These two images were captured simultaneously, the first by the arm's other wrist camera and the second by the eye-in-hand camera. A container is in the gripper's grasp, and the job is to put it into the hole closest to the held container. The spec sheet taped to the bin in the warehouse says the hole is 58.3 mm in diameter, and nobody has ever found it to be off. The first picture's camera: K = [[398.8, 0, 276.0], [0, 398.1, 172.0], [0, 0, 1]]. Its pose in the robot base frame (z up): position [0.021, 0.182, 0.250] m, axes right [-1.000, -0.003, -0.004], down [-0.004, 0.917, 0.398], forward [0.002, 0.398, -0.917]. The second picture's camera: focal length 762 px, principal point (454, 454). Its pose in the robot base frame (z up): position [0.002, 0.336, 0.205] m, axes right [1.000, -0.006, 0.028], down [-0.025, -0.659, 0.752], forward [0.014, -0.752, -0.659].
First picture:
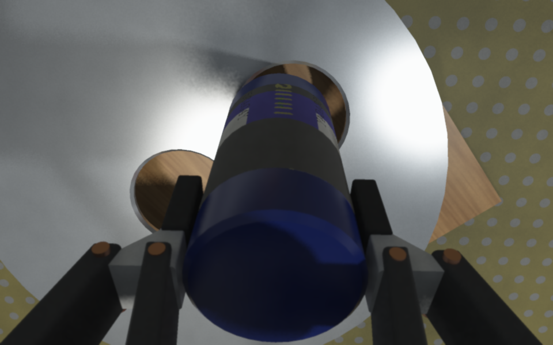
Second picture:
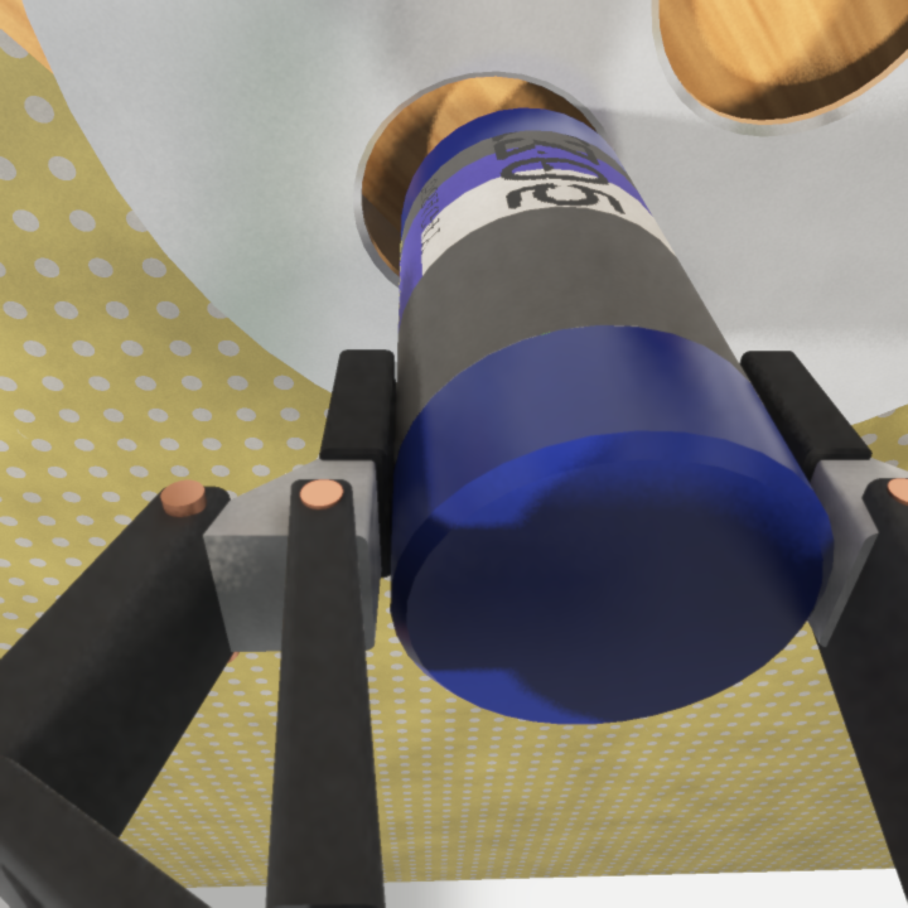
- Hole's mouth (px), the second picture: (486, 209)
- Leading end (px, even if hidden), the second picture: (516, 226)
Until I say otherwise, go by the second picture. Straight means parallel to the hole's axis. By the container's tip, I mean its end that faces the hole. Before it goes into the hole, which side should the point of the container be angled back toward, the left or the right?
It should be angled back toward the right.
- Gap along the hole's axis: 6 mm
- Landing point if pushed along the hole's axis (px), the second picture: (514, 212)
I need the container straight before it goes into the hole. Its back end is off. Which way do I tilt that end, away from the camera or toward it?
Away from the camera.
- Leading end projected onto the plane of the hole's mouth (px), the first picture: (279, 118)
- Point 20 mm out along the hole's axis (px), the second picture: (492, 259)
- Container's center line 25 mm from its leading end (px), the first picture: (278, 145)
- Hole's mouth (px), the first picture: (291, 120)
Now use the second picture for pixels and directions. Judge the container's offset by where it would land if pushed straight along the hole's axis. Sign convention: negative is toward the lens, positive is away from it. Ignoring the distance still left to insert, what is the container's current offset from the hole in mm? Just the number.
2
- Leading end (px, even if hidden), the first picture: (279, 122)
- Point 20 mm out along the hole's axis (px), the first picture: (292, 132)
